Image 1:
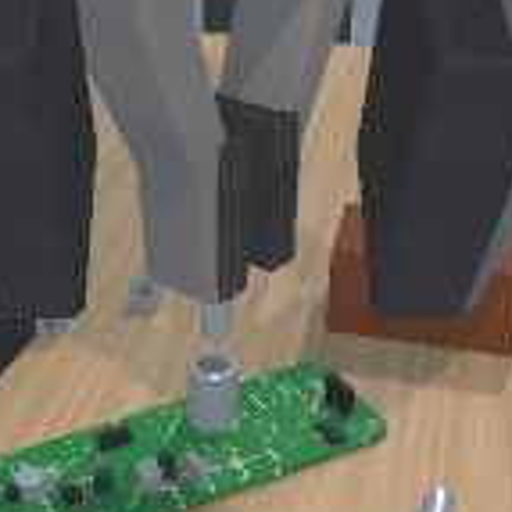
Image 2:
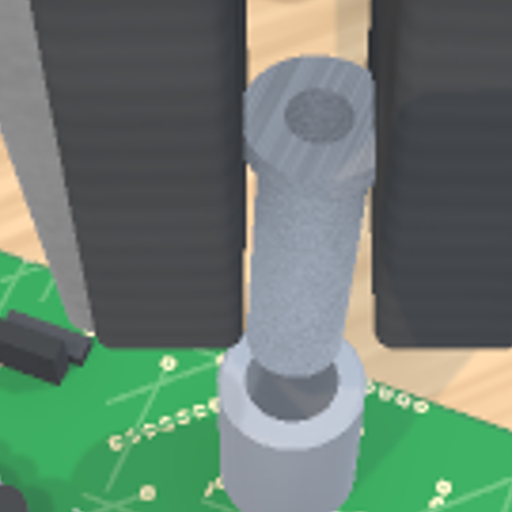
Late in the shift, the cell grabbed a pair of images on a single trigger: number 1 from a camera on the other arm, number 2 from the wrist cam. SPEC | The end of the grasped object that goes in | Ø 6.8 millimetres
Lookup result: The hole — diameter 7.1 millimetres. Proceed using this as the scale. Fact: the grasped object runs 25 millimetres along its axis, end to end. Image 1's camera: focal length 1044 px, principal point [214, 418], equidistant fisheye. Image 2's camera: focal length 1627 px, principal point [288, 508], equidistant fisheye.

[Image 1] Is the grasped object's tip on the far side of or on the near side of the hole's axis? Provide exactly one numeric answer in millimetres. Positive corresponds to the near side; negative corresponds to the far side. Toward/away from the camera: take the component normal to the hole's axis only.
0.5

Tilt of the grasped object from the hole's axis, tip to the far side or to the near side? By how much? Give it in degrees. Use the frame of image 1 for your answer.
1.7° to the near side
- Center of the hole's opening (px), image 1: [213, 364]
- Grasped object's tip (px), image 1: [216, 335]
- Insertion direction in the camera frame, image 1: [-0.01, 0.80, 0.59]
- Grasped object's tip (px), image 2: [294, 334]
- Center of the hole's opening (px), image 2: [291, 379]
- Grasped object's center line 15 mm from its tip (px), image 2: [308, 212]
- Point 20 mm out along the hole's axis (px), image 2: [298, 229]
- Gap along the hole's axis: 8.1 mm
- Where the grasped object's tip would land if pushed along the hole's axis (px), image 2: [291, 389]
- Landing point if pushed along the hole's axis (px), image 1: [215, 365]

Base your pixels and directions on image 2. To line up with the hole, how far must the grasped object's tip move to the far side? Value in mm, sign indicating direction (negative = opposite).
0.8
